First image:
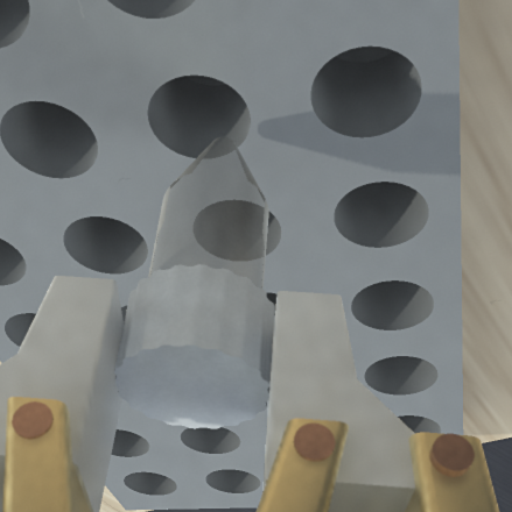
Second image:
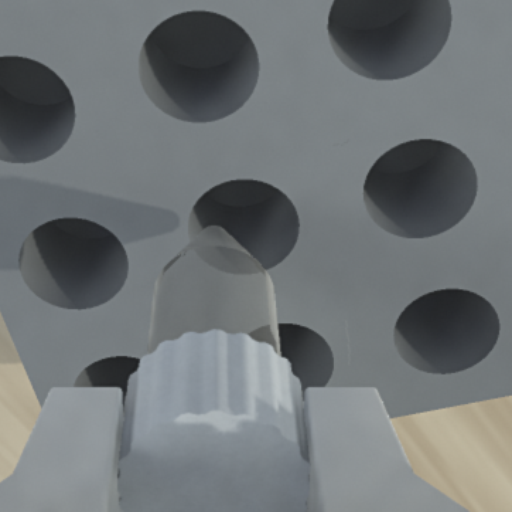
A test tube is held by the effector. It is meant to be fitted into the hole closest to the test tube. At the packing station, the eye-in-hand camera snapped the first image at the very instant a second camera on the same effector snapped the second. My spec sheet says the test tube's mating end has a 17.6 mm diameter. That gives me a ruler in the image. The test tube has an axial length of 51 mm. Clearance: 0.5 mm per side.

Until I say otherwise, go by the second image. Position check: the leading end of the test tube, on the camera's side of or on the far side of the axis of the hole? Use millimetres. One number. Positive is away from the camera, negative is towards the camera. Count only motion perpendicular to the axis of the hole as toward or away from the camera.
-1.7

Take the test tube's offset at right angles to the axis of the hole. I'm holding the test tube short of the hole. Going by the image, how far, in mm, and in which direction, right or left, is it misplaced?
4.9 mm, left
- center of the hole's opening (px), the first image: (199, 119)
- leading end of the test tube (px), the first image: (223, 146)
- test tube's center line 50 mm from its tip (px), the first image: (192, 386)
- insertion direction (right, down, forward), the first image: [0.09, -0.81, 0.58]
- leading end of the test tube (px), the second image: (213, 237)
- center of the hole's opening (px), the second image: (243, 228)
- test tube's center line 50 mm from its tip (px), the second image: (214, 483)
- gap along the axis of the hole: 5.1 mm
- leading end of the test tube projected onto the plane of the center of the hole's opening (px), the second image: (213, 220)
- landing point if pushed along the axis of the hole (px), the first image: (226, 127)

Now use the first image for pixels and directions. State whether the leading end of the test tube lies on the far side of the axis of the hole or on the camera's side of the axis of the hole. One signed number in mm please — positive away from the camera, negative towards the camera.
0.9

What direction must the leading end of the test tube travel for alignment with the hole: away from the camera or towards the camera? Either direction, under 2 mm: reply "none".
none

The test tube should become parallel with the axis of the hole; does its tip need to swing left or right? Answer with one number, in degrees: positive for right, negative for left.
0.0
